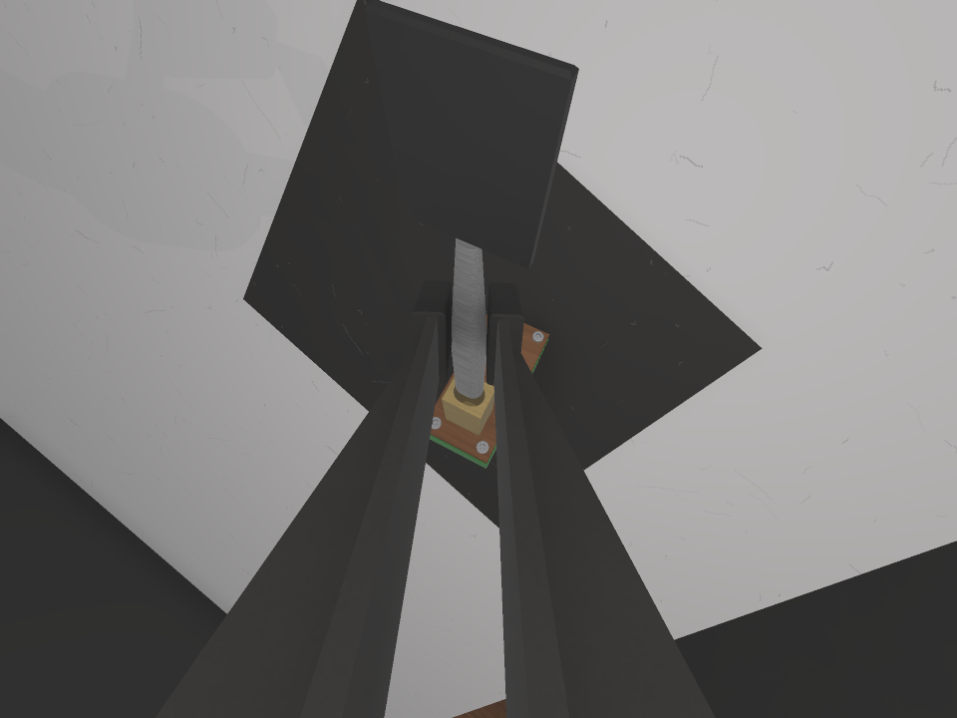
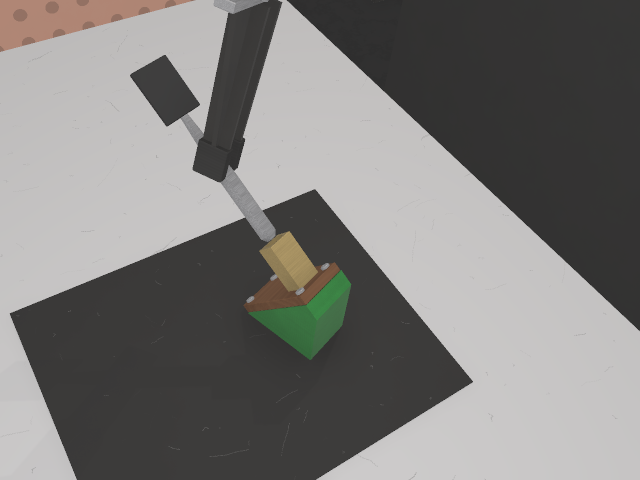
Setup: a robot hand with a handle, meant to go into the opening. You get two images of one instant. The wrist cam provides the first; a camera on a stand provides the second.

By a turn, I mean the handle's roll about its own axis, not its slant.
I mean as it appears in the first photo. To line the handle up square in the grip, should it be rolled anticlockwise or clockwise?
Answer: Anticlockwise
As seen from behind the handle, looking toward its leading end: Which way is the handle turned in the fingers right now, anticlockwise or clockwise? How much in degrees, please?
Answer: 25° clockwise
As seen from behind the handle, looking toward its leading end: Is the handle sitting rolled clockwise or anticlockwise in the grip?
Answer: Clockwise
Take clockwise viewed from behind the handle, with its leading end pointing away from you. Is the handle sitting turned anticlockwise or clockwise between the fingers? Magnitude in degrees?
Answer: 25° clockwise
